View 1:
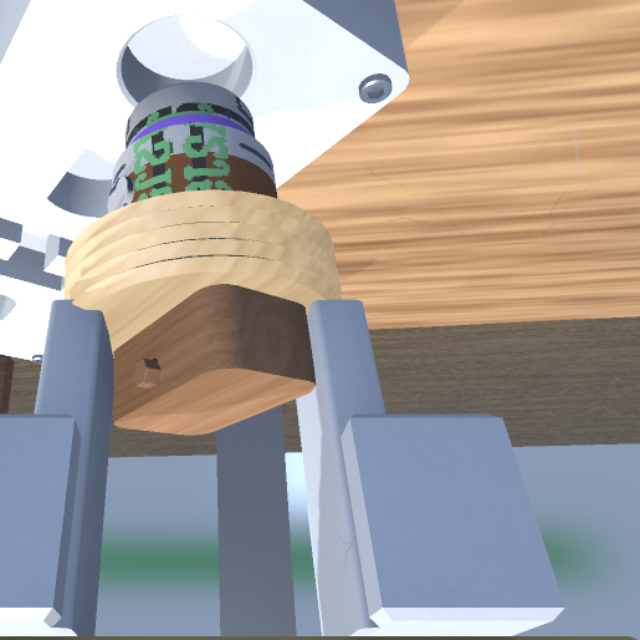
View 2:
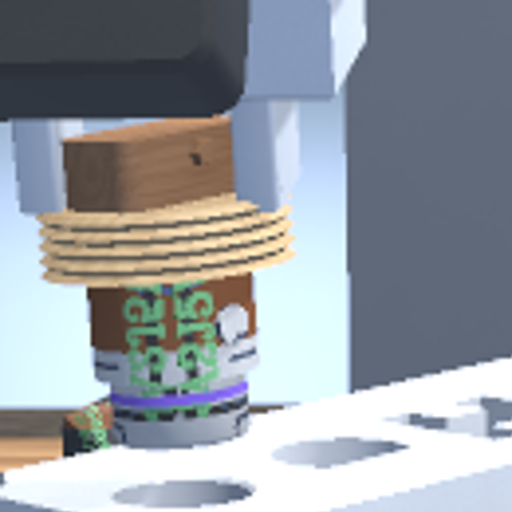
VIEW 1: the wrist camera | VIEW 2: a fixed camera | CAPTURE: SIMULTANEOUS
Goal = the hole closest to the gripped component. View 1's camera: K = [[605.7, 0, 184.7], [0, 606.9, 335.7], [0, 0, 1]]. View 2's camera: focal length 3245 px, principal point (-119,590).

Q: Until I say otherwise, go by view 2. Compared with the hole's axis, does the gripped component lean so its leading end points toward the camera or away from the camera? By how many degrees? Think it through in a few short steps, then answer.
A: If it were straight, the gripped component would be seen about 78° from end-on
It's seen about 79° from end-on
Its rear end leans 79 - 78 = 1° away from the camera, so its leading end points toward the camera
Answer: toward, 1°
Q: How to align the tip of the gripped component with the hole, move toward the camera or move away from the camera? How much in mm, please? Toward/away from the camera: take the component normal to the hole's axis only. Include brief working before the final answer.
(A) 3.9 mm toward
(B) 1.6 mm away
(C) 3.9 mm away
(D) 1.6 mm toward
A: View 2: leading end at (182,436), hole at (181,491)
View 1: leading end at (189,128), hole at (186,76)
Let g be the gap along the axis, d the offset away from view 2's camera, and s the offset to the right in view 2
s ≈ 0.4 mm
In view 2 it looks 9.4 mm out along the axis: 0.98 g + 0.22 d = 9.4
In view 1 it looks 8.8 mm out along the axis: 0.69 g + 0.7 d + 0.16 s = 8.8
Solving: g = 8.7 mm, d = 3.9 mm
Answer: A
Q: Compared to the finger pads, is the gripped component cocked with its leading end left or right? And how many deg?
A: right, 3°
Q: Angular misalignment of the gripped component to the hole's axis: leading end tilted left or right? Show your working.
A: Leading end at (182,436)
50 mm back along its center line: (158,143)
If it were straight, that would be at (173,143)
The difference has a component of 15.5 px left
At about 6.01 px/mm, that's 15.5 / 6.01 = 2.6 mm
Its rear end leans asin(2.6 / 50) = 3° that way, so its leading end points right
Answer: right
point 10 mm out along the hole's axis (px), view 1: (186,119)
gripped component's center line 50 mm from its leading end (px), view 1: (207,390)
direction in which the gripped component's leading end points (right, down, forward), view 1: [-0.05, -0.92, 0.39]
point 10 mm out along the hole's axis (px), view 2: (179,433)
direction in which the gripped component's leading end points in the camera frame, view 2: [0.10, 0.97, 0.23]
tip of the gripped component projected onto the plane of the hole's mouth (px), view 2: (183,486)
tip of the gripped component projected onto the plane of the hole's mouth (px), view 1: (189,92)
